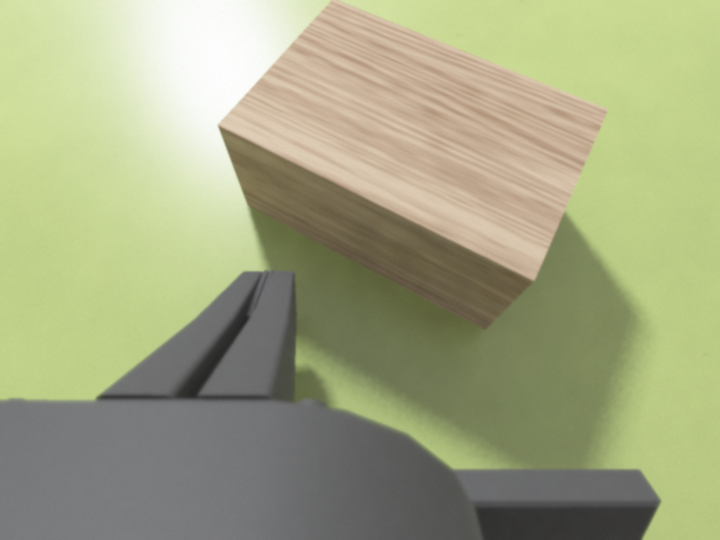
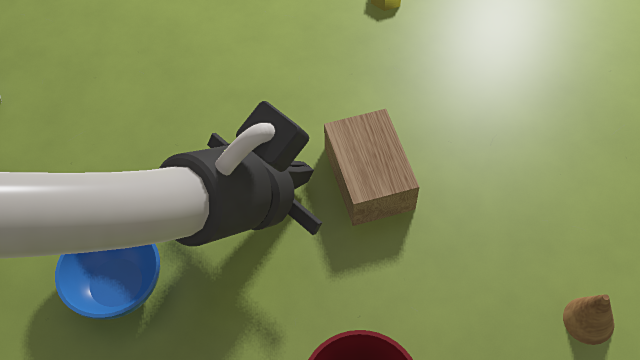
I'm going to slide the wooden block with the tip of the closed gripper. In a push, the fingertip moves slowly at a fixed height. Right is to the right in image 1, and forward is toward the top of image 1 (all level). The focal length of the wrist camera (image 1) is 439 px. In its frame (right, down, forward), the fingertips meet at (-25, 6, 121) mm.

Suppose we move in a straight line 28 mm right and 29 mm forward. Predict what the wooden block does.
It slides along with almost no turn.

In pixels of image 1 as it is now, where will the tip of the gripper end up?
(371, 204)

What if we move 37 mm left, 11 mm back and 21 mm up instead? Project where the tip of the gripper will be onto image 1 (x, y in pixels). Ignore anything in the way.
(81, 301)

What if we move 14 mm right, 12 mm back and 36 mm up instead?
(312, 281)
